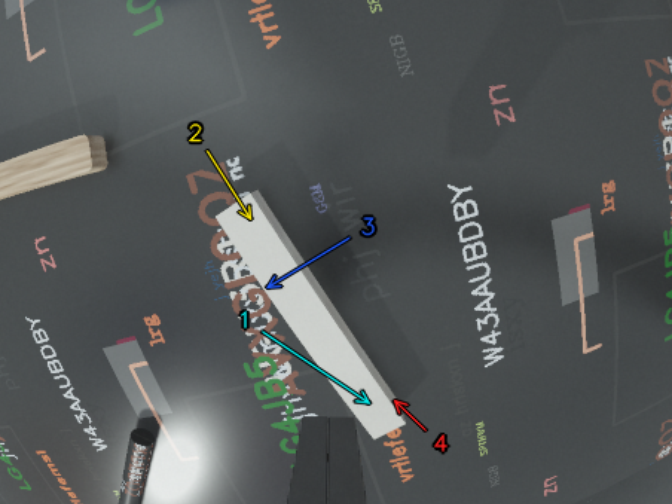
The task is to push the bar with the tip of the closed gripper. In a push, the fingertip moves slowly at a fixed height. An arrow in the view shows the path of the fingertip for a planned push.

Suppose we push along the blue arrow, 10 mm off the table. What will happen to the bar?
It slides, and turns counterclockwise by about 25° (seen from above).

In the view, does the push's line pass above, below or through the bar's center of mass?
Above it

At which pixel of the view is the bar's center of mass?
[318, 324]

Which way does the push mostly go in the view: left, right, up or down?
left
